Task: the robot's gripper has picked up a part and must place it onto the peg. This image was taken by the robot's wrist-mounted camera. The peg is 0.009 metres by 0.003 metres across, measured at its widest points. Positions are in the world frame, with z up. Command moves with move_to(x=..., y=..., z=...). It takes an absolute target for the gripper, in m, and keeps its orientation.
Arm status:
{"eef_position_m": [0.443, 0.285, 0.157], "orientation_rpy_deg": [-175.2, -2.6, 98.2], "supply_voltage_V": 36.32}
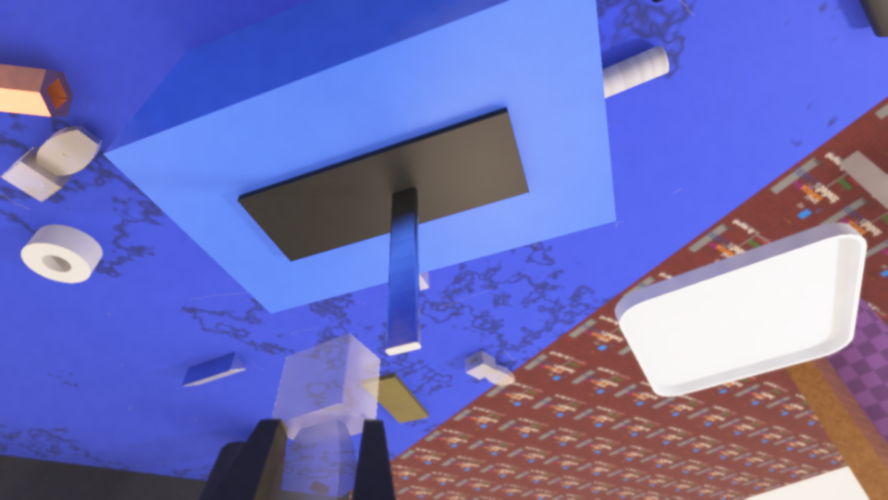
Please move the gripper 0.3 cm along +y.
move_to(x=0.443, y=0.288, z=0.157)

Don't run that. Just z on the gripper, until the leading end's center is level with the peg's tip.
move_to(x=0.443, y=0.285, z=0.155)
